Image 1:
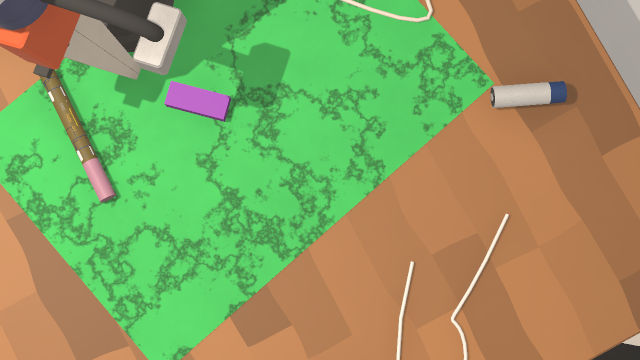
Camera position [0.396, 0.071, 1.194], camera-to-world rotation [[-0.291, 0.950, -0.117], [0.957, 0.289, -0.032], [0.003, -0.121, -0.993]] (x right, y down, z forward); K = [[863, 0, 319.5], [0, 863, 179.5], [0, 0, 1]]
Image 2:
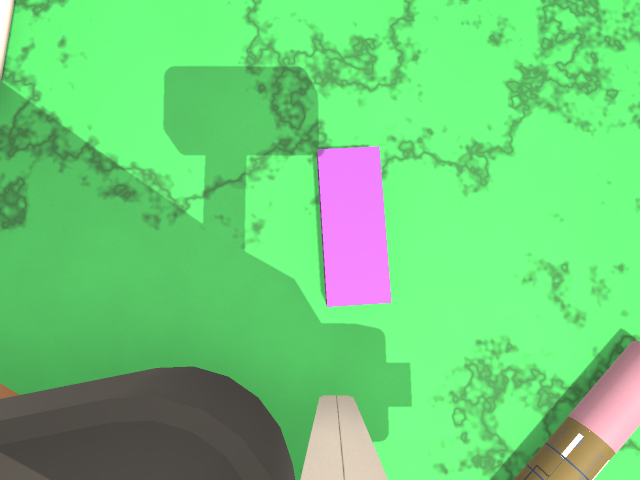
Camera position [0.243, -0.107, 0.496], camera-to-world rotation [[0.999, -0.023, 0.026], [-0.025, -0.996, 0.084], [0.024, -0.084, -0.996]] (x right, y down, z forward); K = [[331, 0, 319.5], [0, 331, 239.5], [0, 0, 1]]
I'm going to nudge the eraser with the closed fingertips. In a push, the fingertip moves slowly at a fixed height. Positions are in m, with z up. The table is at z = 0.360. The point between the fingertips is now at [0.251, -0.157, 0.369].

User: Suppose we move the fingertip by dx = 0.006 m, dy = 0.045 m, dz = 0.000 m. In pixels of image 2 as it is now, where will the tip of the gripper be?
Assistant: [346, 280]

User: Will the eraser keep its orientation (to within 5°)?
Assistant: Yes.

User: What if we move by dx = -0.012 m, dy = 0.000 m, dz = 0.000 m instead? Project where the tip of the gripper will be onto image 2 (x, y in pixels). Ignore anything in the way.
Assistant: [304, 403]

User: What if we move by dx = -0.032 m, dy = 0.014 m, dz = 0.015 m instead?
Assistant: [239, 381]
